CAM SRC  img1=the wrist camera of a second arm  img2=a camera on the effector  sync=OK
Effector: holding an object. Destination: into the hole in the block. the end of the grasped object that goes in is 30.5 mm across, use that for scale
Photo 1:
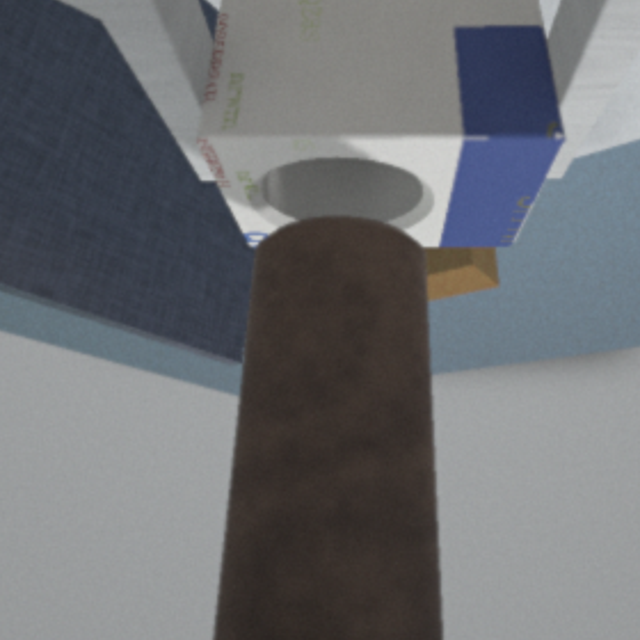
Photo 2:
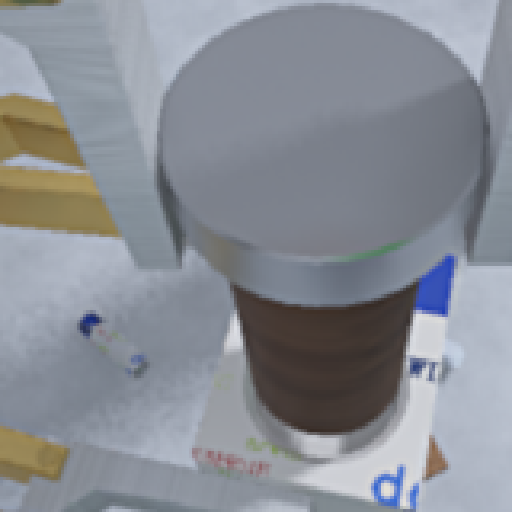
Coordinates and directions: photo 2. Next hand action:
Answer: It's lined up and straight, so guide it straight in.
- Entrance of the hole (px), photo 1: [342, 203]
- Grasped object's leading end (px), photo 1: [341, 246]
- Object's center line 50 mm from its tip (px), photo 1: [330, 586]
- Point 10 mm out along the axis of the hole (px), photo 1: [340, 253]
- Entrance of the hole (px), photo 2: [326, 381]
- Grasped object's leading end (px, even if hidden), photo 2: [326, 364]
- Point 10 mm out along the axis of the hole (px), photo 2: [326, 362]
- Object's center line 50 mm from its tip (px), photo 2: [323, 233]
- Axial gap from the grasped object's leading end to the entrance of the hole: 9 mm
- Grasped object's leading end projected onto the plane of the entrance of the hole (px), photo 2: [326, 380]
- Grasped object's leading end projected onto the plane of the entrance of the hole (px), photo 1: [342, 203]
